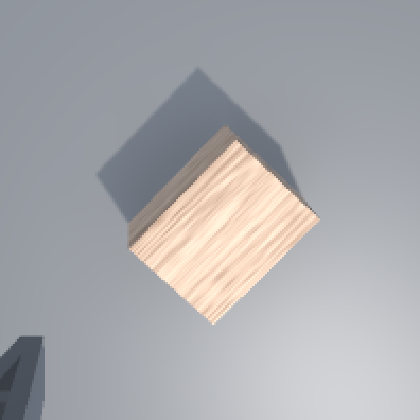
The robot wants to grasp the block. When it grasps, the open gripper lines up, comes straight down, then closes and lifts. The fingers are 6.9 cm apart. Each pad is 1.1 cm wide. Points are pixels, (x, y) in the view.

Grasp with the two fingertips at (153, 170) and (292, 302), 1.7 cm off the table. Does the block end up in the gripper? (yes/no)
yes
